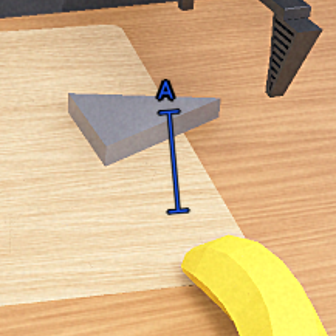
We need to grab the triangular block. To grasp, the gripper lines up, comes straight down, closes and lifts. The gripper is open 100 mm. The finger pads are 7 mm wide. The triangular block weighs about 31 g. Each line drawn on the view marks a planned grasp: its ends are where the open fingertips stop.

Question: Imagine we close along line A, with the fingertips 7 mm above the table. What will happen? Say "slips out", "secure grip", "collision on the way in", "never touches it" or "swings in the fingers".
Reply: collision on the way in
